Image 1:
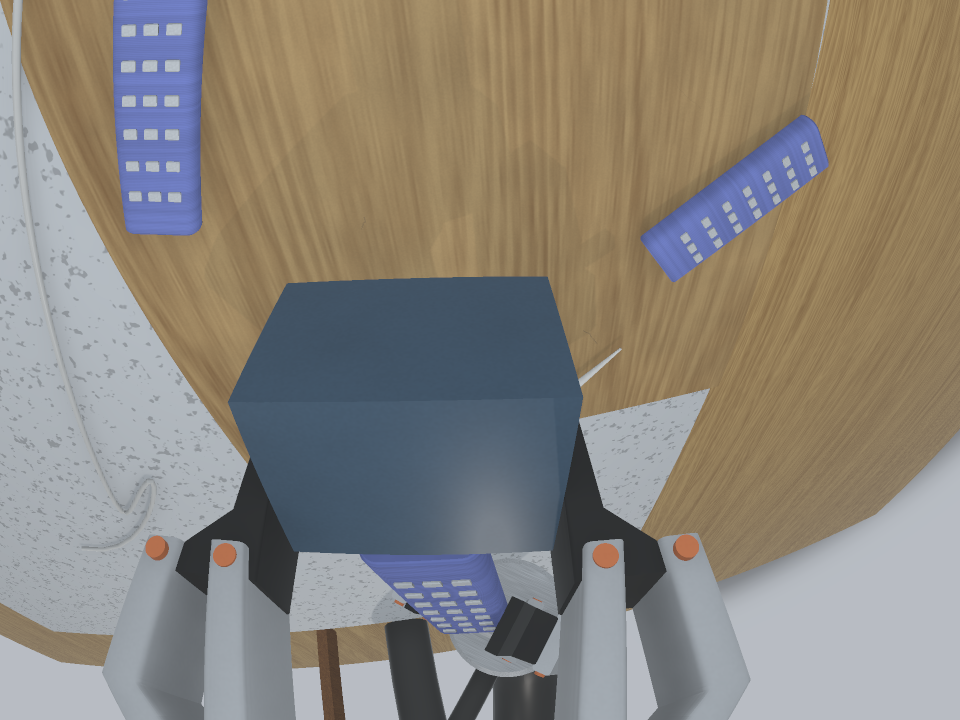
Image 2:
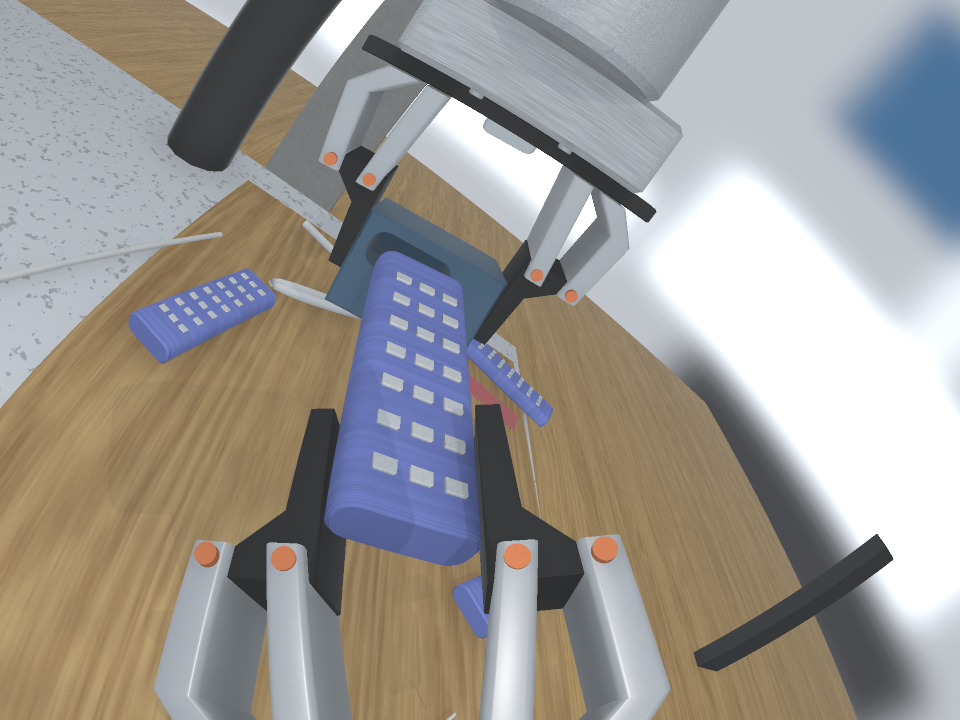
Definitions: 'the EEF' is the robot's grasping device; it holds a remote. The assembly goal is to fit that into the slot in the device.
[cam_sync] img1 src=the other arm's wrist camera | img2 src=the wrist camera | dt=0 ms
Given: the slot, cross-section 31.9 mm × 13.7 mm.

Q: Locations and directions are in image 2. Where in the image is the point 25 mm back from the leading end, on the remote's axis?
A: (415, 320)
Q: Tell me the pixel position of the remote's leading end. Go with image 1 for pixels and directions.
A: (418, 539)
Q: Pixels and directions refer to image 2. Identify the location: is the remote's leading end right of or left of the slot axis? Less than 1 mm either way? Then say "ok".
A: Right
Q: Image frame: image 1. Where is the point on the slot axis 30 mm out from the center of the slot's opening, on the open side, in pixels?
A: (406, 577)
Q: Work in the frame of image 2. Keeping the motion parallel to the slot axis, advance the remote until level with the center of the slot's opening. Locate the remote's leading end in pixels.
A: (419, 272)
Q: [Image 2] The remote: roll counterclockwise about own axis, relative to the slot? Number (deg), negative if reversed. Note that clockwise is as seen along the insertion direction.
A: 1
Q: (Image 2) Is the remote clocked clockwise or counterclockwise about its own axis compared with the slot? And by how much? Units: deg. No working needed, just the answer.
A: 1° counterclockwise
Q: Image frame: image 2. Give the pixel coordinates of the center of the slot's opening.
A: (408, 264)
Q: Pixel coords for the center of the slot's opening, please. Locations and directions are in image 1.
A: (392, 514)
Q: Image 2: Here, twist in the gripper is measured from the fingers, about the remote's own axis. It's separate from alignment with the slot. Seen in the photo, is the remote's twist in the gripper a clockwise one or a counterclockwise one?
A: It's a clockwise twist.
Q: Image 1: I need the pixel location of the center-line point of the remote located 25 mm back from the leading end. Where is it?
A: (438, 568)
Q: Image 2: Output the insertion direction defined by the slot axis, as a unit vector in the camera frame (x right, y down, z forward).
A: [-0.06, -0.39, 0.92]
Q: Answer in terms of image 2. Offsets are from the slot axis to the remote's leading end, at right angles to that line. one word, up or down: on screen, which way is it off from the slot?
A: down
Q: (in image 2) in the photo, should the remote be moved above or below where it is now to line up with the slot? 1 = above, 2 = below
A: 1
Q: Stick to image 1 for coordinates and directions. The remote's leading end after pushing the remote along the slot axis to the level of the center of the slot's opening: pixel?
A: (414, 513)
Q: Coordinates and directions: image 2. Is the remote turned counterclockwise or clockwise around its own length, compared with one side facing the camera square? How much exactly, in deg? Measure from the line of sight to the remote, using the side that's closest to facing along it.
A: 24° clockwise
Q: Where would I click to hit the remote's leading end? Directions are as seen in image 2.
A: (418, 279)
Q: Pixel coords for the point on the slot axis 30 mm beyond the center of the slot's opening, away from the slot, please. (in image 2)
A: (401, 285)
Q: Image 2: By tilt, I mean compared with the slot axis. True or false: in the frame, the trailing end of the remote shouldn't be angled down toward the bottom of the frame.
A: True
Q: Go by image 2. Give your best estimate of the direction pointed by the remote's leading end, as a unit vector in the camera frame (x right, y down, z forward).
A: [-0.06, -0.61, 0.79]
